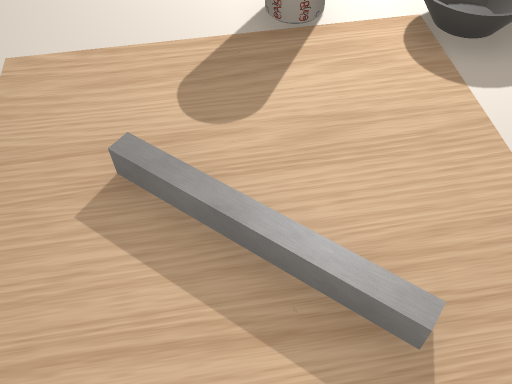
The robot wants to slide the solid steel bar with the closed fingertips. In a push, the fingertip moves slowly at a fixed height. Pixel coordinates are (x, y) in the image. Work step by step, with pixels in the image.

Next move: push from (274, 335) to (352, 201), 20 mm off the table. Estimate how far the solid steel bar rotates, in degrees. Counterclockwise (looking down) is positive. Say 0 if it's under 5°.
Center of mass: (255, 227)
Looking along the push, its line passes 51 mm right of the center of mass.
Pushing on the right turns it counterclockwise.
Answer: 34
